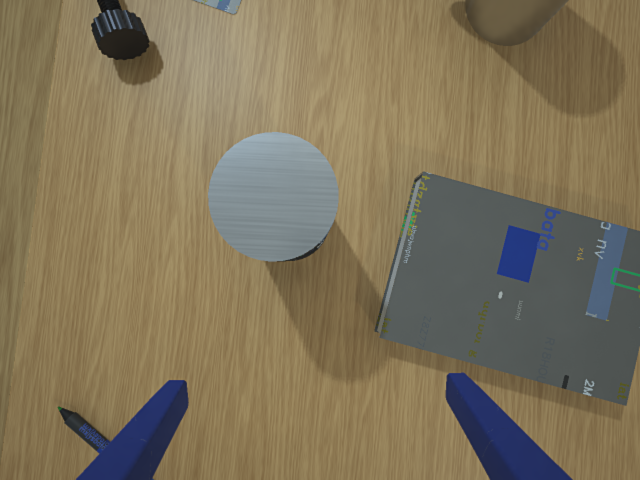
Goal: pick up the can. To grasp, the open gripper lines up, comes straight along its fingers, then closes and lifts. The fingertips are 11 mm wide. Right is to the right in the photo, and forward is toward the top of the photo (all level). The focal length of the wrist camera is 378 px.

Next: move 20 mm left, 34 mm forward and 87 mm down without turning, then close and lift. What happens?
The fingers miss it, and close on air.

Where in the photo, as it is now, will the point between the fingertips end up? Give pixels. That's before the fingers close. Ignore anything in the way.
(281, 277)
